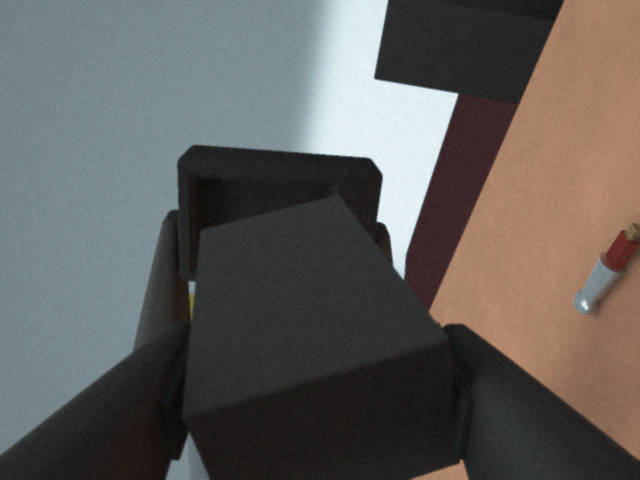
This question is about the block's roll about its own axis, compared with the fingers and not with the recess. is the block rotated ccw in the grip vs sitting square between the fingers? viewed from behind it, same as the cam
yes
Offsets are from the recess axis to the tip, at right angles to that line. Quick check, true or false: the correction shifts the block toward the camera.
False
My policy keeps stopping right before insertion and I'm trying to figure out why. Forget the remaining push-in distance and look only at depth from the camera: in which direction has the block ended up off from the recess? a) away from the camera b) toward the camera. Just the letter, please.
b
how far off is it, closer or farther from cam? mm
closer, 3.0 mm
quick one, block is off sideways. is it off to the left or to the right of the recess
to the right
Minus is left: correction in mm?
-7.0 mm
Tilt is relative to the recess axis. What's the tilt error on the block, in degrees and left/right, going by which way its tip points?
8° left
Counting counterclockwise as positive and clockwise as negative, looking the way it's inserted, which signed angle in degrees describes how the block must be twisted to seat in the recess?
-16°
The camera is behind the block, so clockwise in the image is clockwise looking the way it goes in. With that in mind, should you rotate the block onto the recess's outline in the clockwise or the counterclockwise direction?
Rotate it in the clockwise direction.
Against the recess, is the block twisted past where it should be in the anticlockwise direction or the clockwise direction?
anticlockwise
